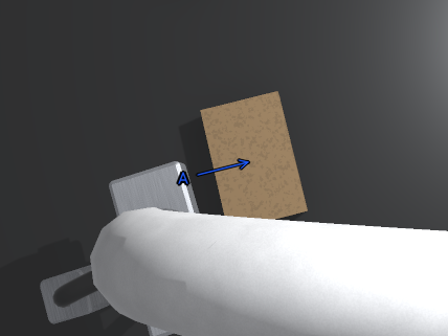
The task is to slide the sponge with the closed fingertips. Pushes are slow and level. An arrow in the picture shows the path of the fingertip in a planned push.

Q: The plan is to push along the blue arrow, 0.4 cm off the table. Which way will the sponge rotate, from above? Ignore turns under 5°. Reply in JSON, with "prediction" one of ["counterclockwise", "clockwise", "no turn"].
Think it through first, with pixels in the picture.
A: The push goes from (197, 174) to (247, 162).
In the picture, it goes mostly right.
The center of mass is at (254, 161).
The push's line passes through the center of mass.
Pushing right, through the center of mass, slides it with almost no turn.
Answer: {"prediction": "no turn"}
